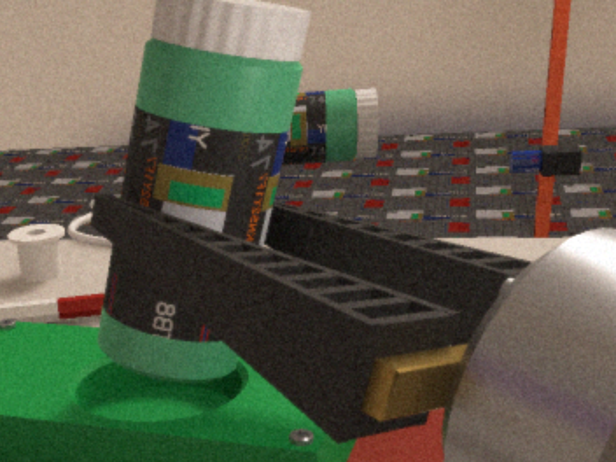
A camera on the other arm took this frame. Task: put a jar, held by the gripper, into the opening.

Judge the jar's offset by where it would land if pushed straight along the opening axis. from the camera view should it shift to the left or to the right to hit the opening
to the left
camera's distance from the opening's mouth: 32.8 cm
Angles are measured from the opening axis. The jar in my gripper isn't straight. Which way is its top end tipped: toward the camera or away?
Away from the camera.
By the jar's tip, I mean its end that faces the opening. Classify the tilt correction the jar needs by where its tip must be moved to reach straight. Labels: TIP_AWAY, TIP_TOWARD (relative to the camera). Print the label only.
TIP_AWAY
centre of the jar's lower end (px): [165, 356]
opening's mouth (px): [157, 380]
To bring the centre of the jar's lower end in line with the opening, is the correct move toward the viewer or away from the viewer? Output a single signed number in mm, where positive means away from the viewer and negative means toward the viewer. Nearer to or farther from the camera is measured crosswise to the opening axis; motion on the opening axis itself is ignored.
5
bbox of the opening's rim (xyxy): [74, 347, 241, 418]
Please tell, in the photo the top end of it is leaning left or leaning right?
right
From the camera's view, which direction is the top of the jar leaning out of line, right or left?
Right
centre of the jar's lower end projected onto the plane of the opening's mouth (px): [168, 386]
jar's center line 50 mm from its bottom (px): [196, 194]
